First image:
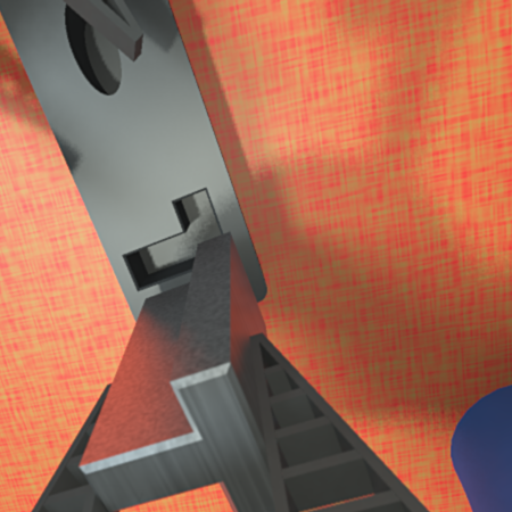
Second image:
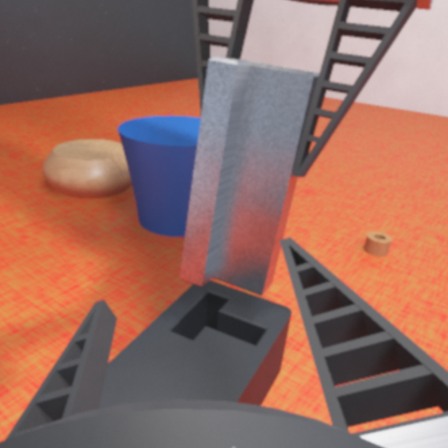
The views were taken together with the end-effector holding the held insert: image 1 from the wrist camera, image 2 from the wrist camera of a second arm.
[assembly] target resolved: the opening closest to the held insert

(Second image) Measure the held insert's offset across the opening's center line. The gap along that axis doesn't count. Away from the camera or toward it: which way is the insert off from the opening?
away

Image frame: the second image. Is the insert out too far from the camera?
Yes

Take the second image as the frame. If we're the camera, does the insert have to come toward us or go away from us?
toward us

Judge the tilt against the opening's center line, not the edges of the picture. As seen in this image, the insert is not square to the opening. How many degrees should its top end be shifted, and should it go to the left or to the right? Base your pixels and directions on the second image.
4.5 degrees, to the left

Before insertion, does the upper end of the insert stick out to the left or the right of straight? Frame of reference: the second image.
right

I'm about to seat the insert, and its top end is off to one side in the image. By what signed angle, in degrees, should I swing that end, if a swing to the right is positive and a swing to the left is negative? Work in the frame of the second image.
-4.5°

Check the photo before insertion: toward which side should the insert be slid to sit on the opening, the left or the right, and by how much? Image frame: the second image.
The left, 1 mm

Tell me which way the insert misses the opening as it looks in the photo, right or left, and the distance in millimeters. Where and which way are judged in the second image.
Right, 1 millimeter

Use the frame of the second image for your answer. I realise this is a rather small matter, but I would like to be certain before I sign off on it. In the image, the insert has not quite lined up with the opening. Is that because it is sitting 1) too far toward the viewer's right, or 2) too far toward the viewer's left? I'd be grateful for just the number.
1

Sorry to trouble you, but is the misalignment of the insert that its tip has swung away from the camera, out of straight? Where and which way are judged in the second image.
No
